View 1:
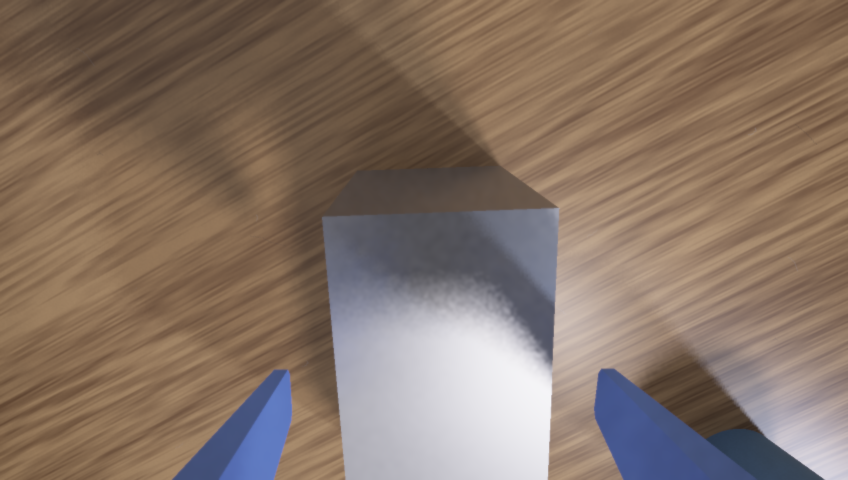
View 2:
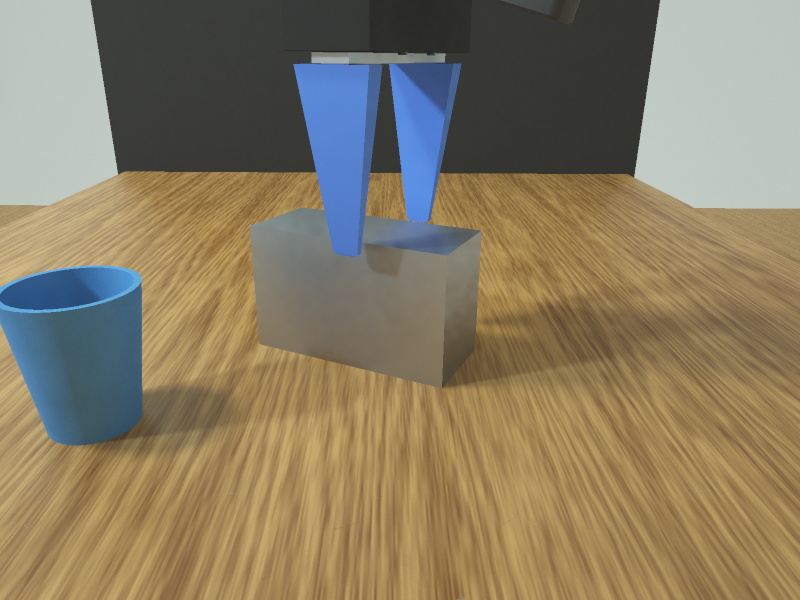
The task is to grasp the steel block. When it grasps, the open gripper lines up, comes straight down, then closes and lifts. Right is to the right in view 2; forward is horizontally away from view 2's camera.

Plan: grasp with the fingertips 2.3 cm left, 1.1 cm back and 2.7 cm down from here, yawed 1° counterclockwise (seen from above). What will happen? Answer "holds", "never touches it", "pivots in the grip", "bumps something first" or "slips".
bumps something first
